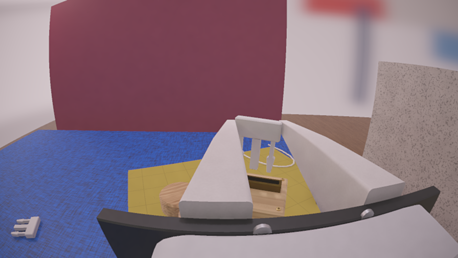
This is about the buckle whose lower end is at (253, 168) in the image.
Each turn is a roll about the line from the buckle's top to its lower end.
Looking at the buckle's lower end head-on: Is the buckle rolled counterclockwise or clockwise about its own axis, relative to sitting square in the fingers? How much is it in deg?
Counterclockwise, 21°
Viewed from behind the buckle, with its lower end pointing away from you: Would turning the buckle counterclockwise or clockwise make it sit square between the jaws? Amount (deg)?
Counterclockwise, 21°
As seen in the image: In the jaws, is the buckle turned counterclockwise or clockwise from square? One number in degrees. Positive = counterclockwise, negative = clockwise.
-21
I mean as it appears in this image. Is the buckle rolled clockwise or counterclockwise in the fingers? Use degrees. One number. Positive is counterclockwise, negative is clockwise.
-21
